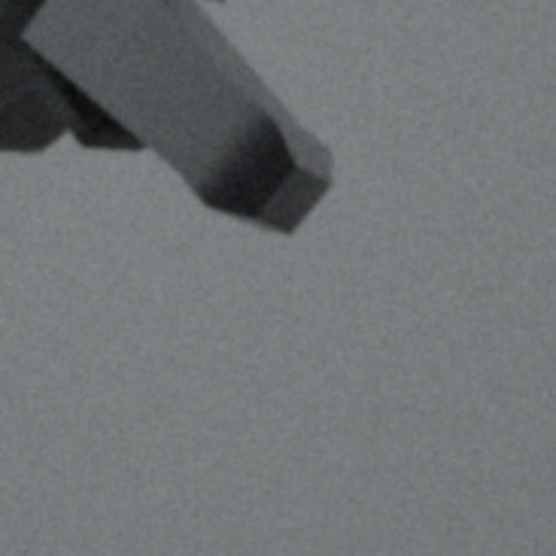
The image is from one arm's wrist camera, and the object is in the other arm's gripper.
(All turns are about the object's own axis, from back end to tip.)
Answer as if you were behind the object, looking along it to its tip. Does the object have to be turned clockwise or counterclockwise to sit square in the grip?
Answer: clockwise
